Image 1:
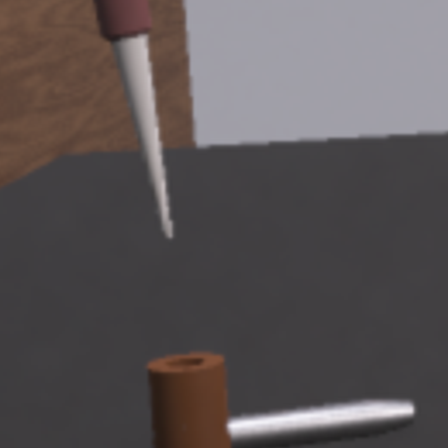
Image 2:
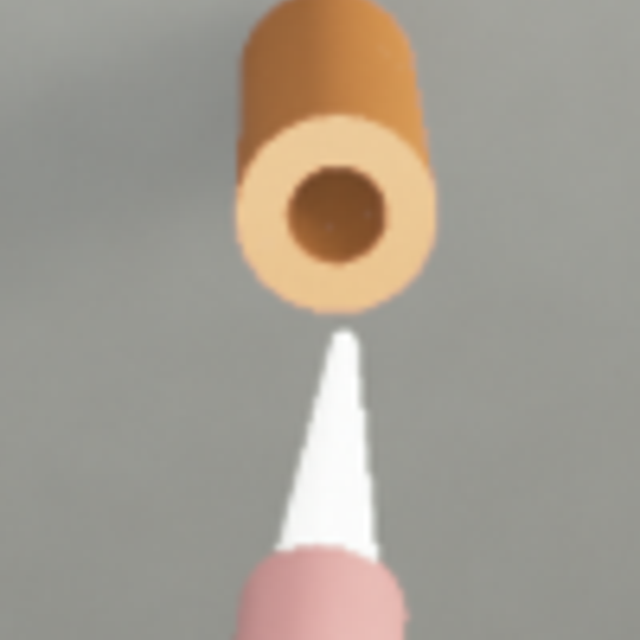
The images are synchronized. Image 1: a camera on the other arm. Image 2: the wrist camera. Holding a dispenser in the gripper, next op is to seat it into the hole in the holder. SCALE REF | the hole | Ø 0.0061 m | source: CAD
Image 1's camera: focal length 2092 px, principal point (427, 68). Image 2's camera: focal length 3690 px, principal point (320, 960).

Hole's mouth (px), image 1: (185, 362)
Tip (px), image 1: (168, 235)
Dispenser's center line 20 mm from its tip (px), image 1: (142, 109)
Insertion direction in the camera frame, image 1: [0.07, 0.99, 0.09]
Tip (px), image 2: (343, 340)
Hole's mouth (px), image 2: (336, 215)
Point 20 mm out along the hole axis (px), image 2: (344, 317)
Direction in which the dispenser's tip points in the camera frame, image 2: [0.04, -0.55, 0.83]
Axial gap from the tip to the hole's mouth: 20 mm
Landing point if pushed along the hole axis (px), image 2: (335, 236)
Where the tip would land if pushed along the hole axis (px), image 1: (178, 363)

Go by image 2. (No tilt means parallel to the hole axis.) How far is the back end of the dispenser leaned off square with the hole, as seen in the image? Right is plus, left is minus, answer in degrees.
-3.6°

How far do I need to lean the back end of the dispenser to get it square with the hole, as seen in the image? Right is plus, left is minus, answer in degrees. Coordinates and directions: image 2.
3.6°

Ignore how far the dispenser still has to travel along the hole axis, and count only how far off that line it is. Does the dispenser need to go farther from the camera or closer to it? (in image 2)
Closer to the camera, by 1 mm.

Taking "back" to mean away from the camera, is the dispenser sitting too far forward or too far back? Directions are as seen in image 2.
too far back

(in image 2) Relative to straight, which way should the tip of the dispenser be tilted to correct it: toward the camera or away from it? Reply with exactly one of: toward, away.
away

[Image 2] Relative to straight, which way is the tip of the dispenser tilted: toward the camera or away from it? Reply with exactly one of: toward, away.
toward
